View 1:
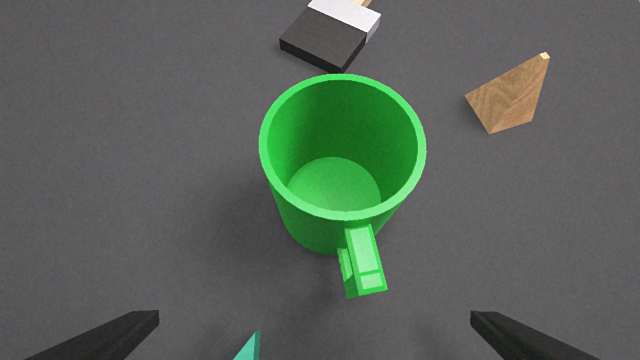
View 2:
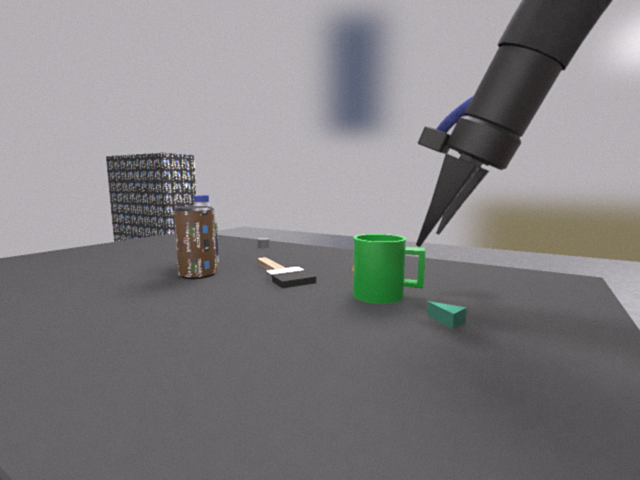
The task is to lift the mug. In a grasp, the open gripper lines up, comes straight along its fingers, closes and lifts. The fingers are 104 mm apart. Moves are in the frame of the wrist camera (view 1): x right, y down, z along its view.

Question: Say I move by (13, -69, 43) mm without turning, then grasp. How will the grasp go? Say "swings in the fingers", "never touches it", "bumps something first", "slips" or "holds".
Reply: holds
